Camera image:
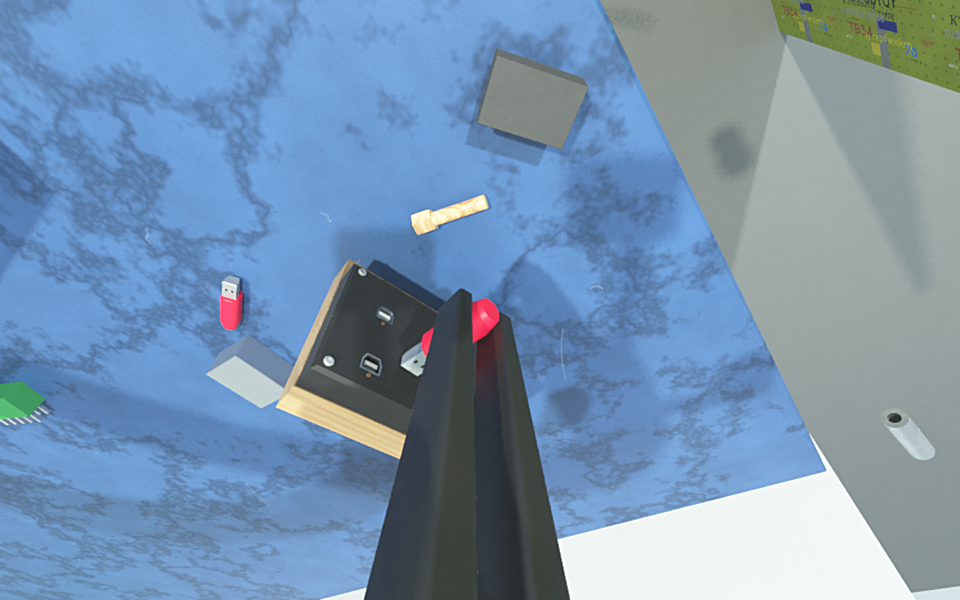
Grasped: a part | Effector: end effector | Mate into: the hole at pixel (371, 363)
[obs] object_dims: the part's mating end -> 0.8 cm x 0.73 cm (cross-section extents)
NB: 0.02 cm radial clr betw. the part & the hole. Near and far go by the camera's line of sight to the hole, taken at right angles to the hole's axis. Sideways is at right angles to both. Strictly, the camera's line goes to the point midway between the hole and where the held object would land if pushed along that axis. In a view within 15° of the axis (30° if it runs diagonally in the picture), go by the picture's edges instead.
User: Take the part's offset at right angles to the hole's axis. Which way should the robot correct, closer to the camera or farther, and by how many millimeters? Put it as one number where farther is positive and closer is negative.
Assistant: +20 mm
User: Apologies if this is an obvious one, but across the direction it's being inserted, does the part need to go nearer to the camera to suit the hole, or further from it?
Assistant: further
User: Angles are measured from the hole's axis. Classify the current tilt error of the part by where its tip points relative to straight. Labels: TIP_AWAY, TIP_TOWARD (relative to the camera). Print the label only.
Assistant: TIP_TOWARD
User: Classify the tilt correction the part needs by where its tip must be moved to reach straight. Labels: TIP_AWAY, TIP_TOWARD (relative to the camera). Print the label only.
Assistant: TIP_AWAY
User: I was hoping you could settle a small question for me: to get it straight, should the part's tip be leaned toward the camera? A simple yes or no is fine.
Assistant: No
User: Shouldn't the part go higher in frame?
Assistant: Yes
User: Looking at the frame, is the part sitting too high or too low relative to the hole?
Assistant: Too low
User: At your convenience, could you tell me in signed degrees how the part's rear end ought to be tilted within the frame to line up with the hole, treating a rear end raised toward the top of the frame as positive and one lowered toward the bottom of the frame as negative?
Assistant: +8°
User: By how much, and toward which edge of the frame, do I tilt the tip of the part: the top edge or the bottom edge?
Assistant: 8° toward the bottom edge
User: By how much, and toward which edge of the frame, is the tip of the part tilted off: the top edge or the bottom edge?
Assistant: 8° toward the top edge
